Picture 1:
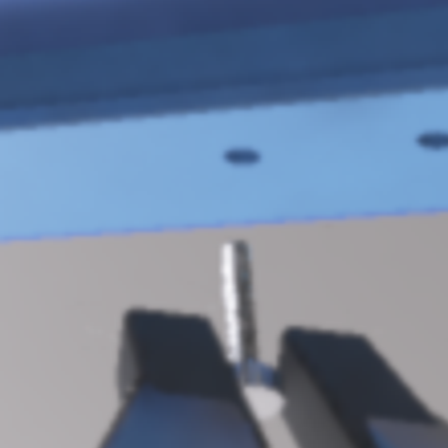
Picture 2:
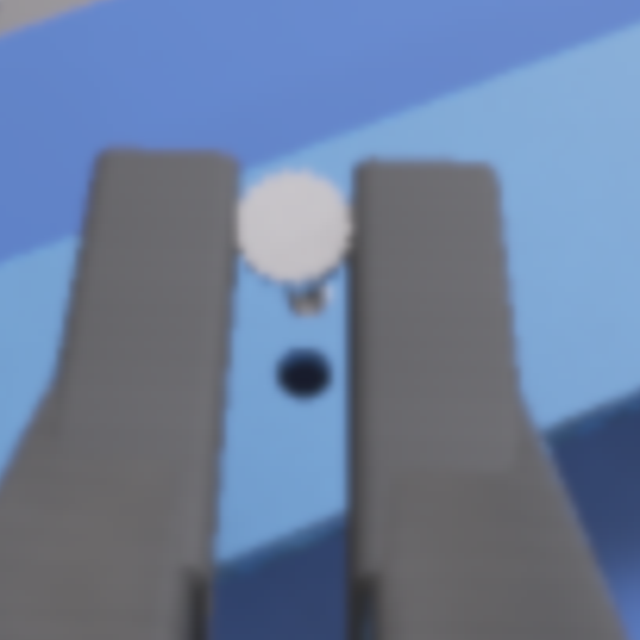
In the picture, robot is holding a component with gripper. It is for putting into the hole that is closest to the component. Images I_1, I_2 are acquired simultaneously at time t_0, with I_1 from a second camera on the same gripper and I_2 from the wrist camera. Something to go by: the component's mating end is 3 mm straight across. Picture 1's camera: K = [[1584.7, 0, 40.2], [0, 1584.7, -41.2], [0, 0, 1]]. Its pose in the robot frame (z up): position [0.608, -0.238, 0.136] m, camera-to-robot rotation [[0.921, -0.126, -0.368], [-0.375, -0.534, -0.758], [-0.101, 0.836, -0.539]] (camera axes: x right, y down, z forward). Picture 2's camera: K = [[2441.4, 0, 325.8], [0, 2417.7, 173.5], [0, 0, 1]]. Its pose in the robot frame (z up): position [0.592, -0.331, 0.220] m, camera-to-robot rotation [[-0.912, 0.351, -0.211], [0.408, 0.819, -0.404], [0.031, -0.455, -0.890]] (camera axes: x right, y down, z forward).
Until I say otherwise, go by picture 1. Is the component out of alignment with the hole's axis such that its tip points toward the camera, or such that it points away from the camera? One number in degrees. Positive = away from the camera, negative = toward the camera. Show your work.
If it were straight, the component would be seen about 67° from end-on
It's seen about 58° from end-on
Its tail end leans 67 - 58 = 9° toward the camera, so its tip points away from the camera
Final answer: 9
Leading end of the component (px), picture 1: (236, 246)
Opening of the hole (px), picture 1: (242, 156)
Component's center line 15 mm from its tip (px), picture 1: (246, 374)
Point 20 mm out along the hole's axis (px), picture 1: (235, 332)
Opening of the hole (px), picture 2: (303, 373)
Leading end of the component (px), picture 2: (308, 298)
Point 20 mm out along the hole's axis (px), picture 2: (310, 256)
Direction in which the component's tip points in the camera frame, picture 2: [0.05, 0.29, 0.95]
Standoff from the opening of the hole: 10.0 mm
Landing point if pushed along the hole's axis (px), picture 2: (305, 354)
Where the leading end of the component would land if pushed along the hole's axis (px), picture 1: (239, 162)
